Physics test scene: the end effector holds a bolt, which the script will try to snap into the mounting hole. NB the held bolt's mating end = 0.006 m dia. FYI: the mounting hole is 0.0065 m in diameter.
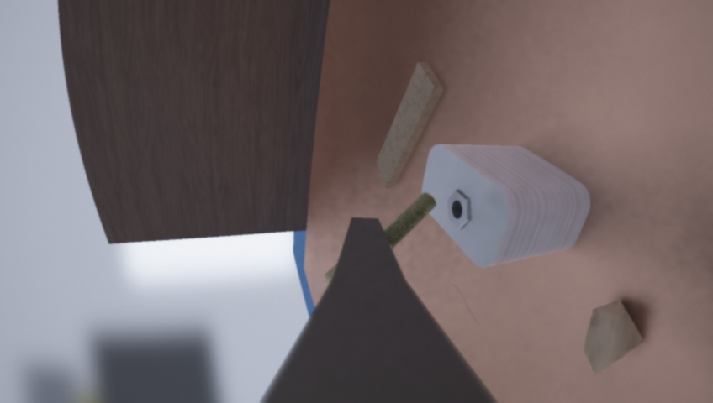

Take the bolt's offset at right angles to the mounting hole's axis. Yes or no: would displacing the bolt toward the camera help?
No
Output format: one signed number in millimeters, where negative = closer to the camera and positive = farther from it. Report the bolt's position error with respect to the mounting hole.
-1.6
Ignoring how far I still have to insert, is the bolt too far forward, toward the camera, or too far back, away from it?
It's too far forward.
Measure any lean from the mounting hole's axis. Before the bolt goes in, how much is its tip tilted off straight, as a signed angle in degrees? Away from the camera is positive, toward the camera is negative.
+6.0°
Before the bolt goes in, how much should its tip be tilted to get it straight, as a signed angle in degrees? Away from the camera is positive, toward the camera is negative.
-6.0°
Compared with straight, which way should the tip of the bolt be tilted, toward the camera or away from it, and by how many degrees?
Toward the camera, 6.0°
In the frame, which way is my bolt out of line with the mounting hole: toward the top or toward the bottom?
top
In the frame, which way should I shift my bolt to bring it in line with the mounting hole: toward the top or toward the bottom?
bottom
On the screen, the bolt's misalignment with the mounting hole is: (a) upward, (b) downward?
(a) upward
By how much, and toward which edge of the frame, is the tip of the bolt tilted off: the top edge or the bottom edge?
34.5° toward the top edge
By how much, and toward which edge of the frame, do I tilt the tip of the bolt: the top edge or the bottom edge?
34.5° toward the bottom edge
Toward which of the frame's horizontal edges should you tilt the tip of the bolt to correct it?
Toward the bottom edge
